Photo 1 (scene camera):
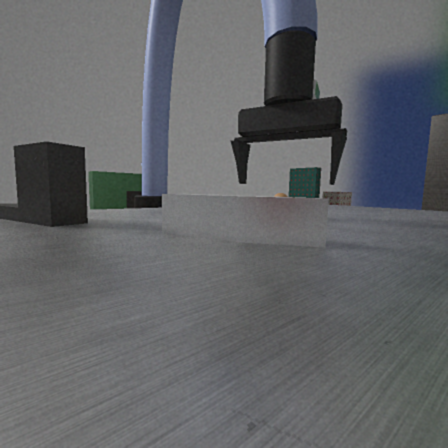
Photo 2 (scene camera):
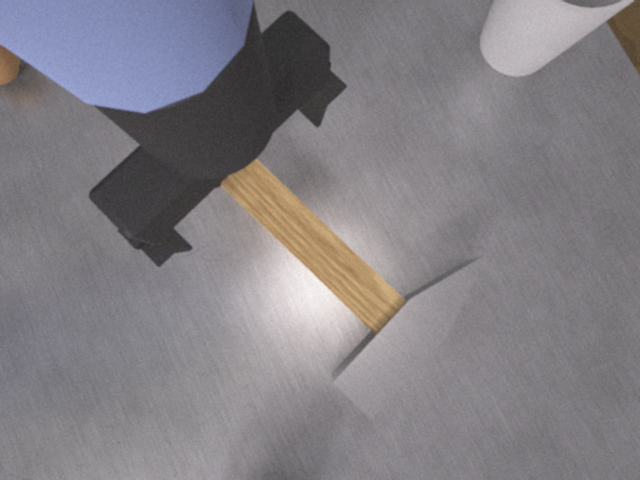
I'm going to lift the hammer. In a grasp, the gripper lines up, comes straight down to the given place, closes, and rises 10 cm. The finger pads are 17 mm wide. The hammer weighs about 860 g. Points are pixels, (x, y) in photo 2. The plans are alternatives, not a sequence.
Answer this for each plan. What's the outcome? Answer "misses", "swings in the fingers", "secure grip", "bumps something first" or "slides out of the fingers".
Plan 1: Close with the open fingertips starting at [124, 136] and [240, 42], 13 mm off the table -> misses
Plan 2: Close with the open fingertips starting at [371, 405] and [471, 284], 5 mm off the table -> bumps something first
